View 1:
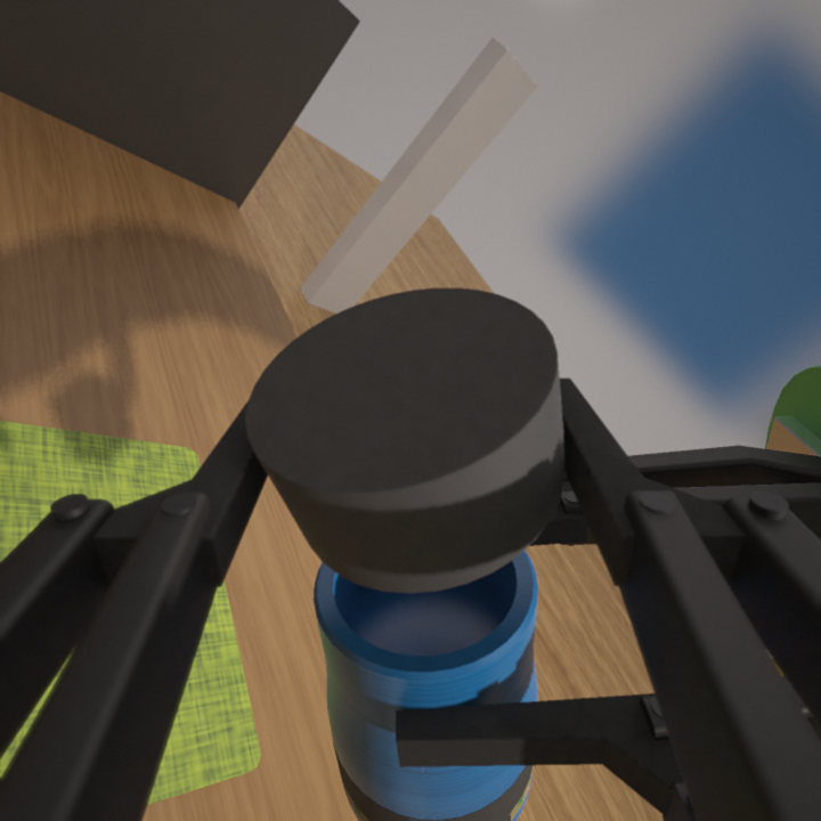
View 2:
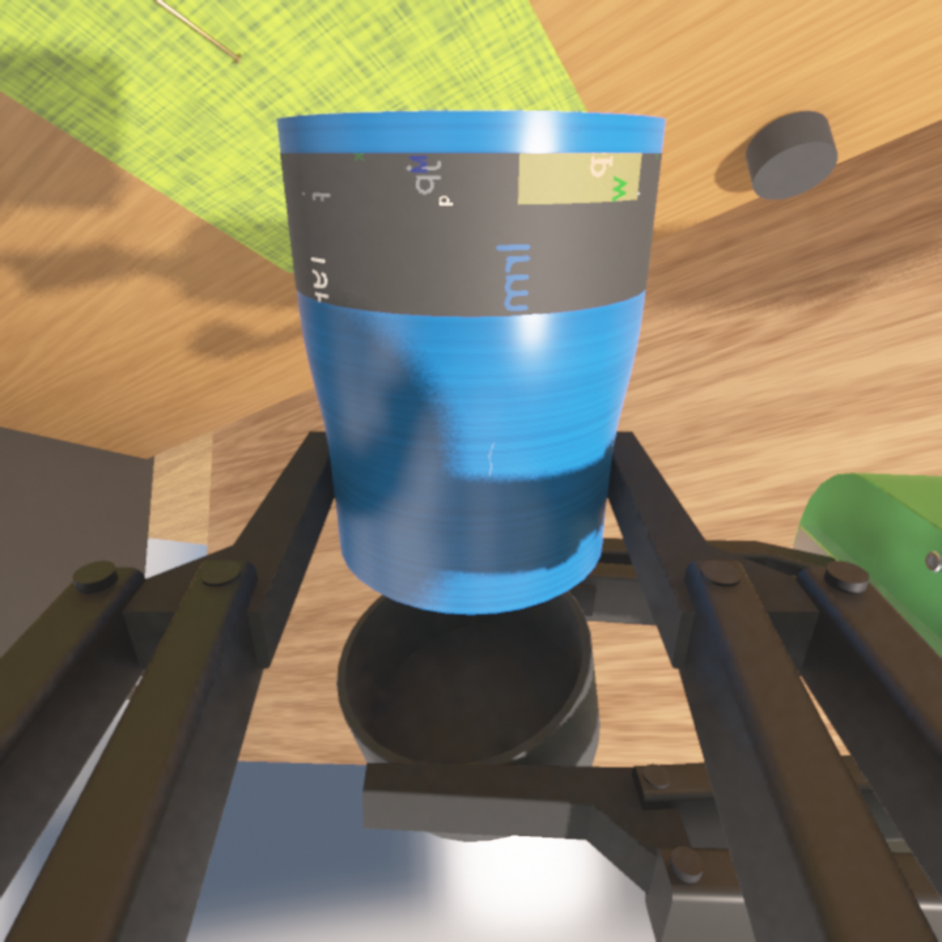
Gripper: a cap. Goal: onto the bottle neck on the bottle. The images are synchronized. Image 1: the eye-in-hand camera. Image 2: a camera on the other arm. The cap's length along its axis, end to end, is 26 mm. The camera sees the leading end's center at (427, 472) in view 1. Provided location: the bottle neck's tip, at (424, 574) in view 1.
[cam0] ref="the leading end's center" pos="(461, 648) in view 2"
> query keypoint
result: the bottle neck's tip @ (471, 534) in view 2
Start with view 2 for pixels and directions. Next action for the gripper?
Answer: Tilt the cap's tail end 10° to the left and 10° nearer to the camera, pivoting on its leading end. Move the cap 1.9 mm to the right and 1.9 mm further from the camera. Then guide it straight on.
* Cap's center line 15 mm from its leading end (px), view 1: (410, 417)
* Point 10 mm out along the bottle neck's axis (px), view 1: (422, 541)
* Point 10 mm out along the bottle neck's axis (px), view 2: (471, 577)
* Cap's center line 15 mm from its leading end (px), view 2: (474, 691)
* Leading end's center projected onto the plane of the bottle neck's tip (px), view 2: (460, 539)
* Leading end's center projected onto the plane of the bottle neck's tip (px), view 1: (432, 568)
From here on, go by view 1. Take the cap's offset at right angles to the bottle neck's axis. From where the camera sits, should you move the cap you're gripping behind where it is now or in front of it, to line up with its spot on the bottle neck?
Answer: In front
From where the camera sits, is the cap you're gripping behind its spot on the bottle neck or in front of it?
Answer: Behind
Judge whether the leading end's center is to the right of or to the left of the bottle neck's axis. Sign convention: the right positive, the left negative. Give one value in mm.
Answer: 1.9
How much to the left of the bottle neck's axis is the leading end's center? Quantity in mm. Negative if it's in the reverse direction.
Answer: -1.9
